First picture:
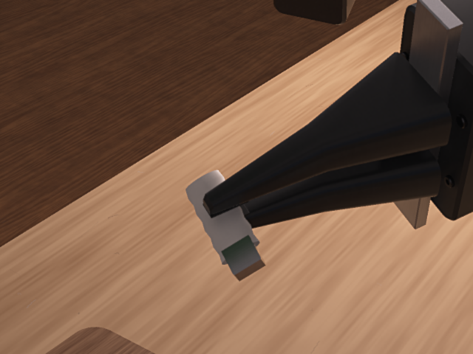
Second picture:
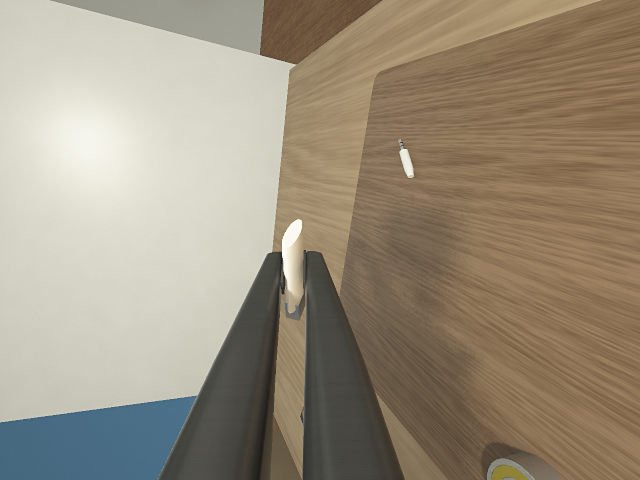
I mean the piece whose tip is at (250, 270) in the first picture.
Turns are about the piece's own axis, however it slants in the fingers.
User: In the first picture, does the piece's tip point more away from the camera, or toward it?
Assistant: Toward
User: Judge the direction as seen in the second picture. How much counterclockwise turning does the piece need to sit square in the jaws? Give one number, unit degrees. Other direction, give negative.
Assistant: 19
